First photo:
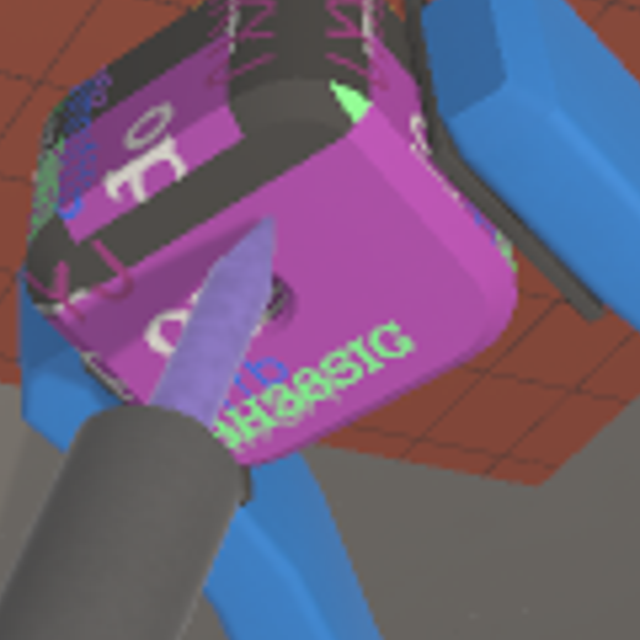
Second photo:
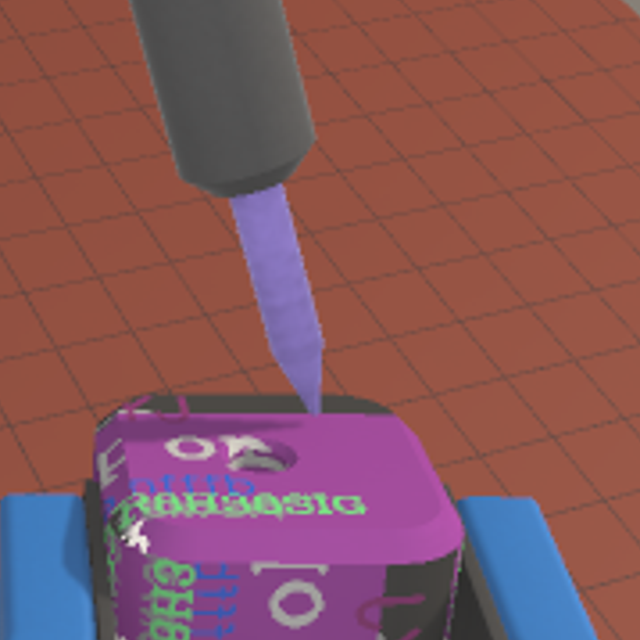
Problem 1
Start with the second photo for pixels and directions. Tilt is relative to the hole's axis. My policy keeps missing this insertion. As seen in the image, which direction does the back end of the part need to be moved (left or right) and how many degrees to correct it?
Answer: Right, 18.5 degrees
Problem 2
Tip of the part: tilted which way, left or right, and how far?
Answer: 18.5° to the right
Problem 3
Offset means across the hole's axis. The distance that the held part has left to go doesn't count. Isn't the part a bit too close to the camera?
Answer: No
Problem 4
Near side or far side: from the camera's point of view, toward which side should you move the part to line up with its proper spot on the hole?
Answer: Near side
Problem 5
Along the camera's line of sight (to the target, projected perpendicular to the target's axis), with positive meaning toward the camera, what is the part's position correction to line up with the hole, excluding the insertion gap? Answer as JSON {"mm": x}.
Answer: {"mm": 6.5}
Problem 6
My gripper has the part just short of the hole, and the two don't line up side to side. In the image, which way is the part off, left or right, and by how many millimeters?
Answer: Right, 4.1 mm
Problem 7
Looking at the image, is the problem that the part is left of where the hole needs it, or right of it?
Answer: It's right of it.
